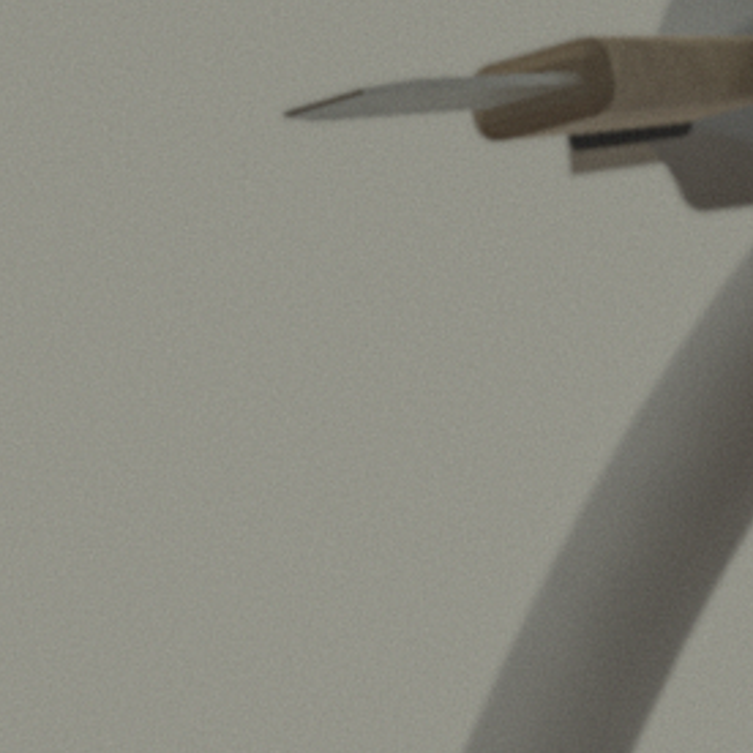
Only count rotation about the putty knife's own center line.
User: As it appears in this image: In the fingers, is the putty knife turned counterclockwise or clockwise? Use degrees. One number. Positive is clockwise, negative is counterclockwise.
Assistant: -6
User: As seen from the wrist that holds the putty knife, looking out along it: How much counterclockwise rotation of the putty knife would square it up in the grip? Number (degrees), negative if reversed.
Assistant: +6
